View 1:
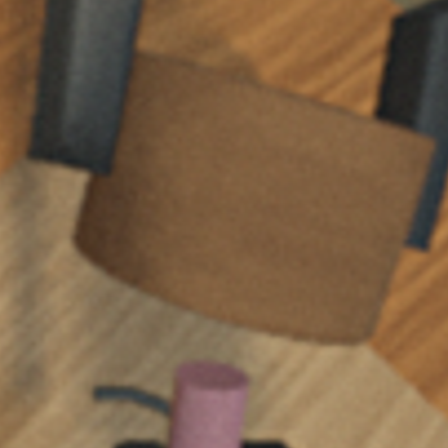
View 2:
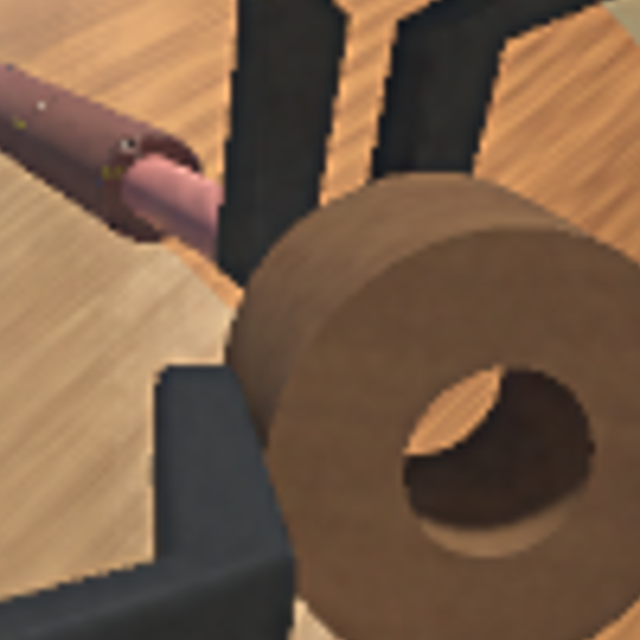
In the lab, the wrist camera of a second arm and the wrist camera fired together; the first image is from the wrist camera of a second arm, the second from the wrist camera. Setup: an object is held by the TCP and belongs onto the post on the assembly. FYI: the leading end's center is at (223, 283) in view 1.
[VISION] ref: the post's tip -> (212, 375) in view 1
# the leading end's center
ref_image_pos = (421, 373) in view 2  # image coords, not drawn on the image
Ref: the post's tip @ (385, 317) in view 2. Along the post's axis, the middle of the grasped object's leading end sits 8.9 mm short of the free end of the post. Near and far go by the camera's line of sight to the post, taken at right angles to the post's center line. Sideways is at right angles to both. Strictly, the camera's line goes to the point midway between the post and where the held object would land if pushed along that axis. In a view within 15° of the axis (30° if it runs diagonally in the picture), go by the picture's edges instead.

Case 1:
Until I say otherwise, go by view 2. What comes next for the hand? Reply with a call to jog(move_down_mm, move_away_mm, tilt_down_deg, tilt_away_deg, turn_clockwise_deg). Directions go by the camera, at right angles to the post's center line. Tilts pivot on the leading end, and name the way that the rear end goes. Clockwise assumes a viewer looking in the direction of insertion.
jog(-2.5, -0.2, -6, 10, 0)
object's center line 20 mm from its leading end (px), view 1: (278, 91)
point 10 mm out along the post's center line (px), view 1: (224, 281)
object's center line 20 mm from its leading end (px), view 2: (500, 463)
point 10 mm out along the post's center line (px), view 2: (441, 348)
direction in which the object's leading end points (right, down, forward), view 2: [-0.01, -0.21, 0.98]
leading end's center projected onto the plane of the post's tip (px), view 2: (372, 343)
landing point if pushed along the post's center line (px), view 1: (213, 366)
